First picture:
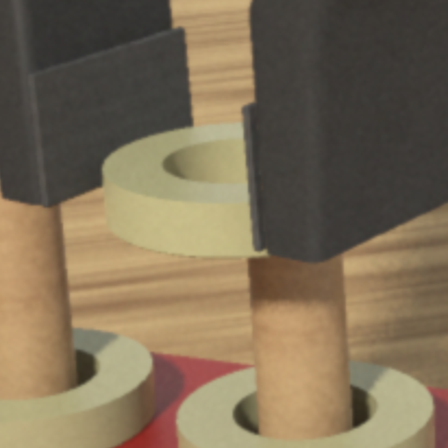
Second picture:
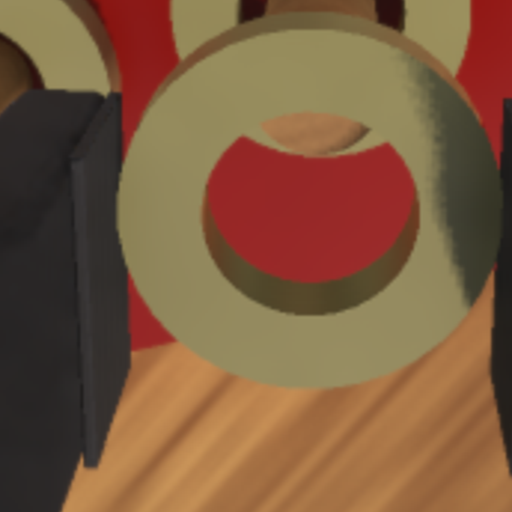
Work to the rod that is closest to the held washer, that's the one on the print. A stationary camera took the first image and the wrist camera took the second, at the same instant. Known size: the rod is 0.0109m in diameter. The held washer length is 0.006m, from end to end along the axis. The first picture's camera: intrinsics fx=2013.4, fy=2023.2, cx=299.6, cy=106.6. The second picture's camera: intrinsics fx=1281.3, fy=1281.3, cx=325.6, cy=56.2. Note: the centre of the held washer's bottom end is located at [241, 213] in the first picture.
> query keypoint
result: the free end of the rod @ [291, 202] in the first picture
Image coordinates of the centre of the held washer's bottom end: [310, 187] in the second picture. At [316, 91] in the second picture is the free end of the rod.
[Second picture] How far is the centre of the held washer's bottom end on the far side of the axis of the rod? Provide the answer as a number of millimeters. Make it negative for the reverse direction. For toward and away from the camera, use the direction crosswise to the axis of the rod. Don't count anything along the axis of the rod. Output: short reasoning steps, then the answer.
The second picture: leading end at [310, 187], rod at [316, 91]
The first picture: leading end at [241, 213], rod at [291, 202]
Let g be the gap along the axis, d the offset away from the second picture's camera, and s the offset to the right in the second picture
s ≈ -0.1 mm
In the second picture it looks 7.8 mm out along the axis: 0.3 g + 0.95 d = 7.8
In the first picture it looks -0.9 mm out along the axis: 0.95 g - 0.22 d - 0.21 s = -0.9
Solving: g = 0.9 mm, d = 7.9 mm
Answer: 7.9
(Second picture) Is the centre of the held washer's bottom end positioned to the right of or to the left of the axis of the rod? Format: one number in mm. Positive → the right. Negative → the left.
-0.1
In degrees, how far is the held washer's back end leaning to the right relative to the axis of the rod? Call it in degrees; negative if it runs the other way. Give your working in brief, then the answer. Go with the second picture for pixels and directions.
Leading end at [310, 187]
10 mm back along its center line: [310, 236]
If it were straight, that would be at [308, 237]
The difference has a component of 2.7 px to the right
At about 13.54 px/mm, that's 2.7 / 13.54 = 0.2 mm
Its back end leans asin(0.2 / 10) = 1° that way, so its leading end points to the left
Answer: 1
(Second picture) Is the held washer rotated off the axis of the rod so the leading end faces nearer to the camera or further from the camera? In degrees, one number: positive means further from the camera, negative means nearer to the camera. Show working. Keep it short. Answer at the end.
If it were straight, the held washer would be seen about 22° from end-on
It's seen about 21° from end-on
Its back end leans 22 - 21 = 1° nearer to the camera, so its leading end points further from the camera
Answer: 1
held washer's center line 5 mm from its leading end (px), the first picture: [239, 169]
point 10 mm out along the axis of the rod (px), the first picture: [286, 115]
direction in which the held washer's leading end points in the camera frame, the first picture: [0.04, 0.96, 0.27]
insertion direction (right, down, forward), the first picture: [0.06, 0.96, 0.26]
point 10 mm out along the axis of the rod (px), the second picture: [314, 132]
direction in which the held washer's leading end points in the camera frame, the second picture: [-0.01, -0.27, 0.96]
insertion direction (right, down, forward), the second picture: [0.01, -0.27, 0.96]
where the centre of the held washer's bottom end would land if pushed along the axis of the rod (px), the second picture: [311, 183]
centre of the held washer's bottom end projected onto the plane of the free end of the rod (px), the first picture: [242, 221]
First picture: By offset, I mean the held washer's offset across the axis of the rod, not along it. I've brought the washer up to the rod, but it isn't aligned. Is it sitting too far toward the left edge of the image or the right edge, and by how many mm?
The left edge, 5.6 mm
